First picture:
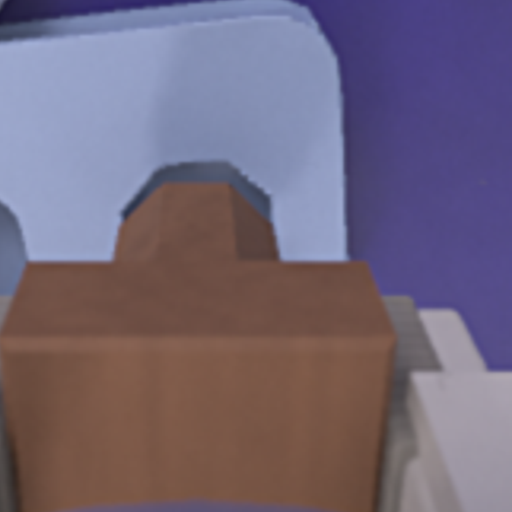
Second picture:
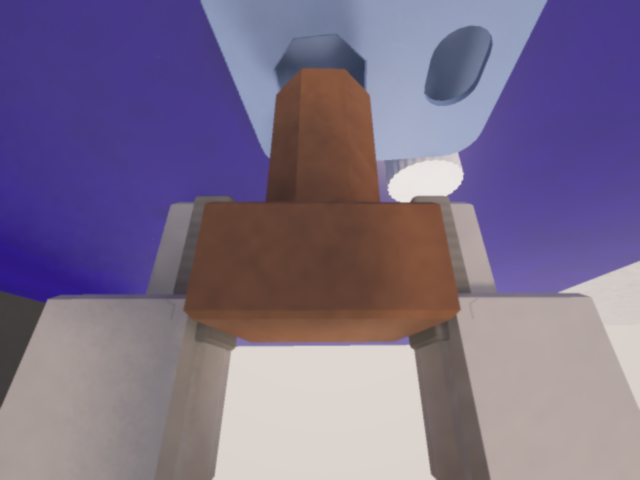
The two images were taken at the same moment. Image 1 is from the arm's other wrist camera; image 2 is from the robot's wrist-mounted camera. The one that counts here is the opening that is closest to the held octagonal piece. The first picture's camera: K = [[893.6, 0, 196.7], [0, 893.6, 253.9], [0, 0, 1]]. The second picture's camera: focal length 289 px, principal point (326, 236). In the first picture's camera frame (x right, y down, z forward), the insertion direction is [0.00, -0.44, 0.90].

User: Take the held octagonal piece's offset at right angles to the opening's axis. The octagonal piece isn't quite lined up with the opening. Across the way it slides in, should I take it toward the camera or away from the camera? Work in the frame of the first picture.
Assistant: away
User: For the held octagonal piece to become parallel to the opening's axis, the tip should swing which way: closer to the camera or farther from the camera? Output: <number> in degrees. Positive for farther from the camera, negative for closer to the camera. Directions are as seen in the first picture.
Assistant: -1.3
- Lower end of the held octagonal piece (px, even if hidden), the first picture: (196, 253)
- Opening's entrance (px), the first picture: (200, 233)
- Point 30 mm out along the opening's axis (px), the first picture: (200, 322)
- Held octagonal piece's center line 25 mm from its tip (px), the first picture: (196, 329)
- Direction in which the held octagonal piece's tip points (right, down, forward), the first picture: [0.00, -0.42, 0.91]
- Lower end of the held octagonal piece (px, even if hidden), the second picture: (323, 109)
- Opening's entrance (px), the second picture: (320, 83)
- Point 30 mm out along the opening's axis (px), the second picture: (320, 164)
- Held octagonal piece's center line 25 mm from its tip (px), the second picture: (323, 182)
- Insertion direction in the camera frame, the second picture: [-0.01, -0.90, 0.44]
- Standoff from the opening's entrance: 9.5 mm
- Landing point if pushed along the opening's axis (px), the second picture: (323, 86)
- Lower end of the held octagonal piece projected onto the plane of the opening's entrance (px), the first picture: (196, 229)
